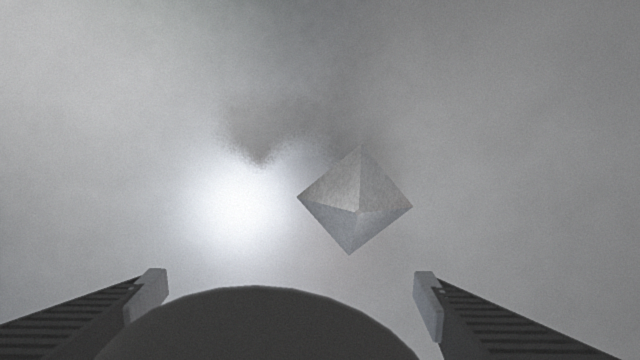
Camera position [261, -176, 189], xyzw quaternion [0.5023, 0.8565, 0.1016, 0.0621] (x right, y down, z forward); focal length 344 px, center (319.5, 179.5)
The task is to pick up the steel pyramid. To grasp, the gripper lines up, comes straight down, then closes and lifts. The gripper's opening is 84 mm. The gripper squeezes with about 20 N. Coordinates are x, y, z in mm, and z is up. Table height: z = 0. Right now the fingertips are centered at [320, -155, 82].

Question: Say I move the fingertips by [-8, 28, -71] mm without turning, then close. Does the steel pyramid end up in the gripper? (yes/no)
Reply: no

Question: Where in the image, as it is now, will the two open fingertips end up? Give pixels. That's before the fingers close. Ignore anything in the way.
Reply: [276, 224] and [430, 225]

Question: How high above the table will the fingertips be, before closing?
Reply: 11 mm
